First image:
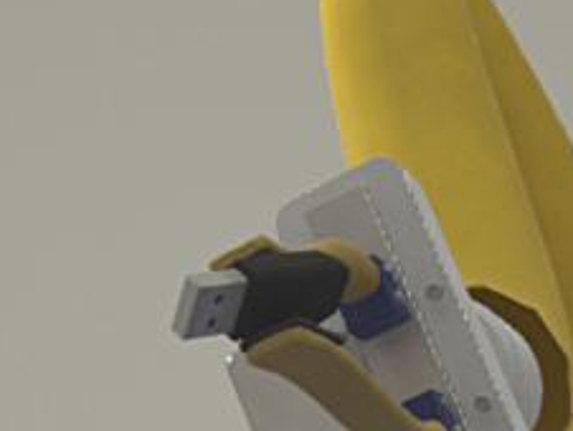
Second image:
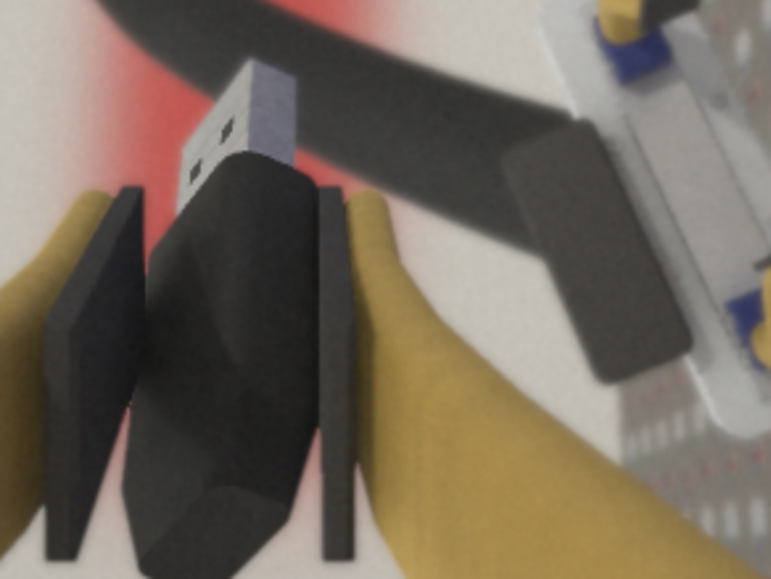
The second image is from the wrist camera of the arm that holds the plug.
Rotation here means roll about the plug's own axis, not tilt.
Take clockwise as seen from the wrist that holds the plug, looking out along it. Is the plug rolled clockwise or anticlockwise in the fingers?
clockwise
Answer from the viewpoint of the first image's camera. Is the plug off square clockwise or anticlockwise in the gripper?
anticlockwise
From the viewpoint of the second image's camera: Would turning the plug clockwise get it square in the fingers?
no
